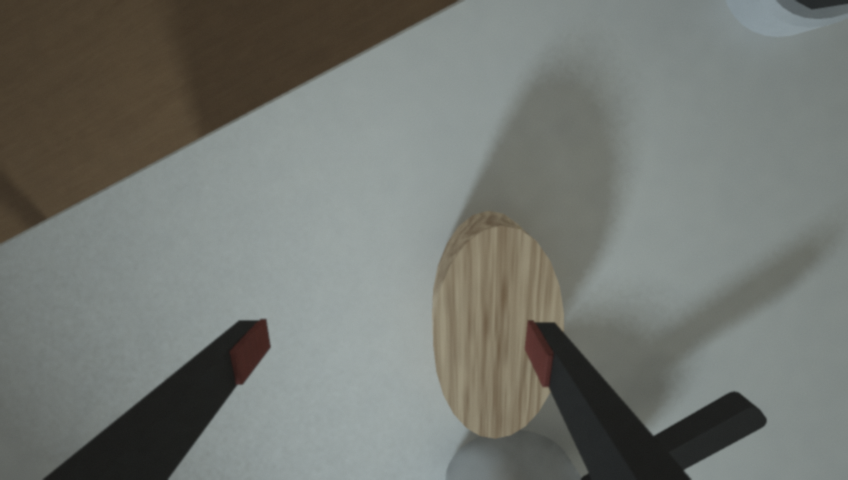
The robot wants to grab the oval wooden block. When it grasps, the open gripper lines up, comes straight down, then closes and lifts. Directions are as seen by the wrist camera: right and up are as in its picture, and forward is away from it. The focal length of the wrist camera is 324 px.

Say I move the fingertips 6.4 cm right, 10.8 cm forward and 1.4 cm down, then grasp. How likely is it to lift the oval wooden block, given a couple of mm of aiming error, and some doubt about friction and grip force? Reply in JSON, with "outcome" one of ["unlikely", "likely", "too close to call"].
{"outcome": "unlikely"}
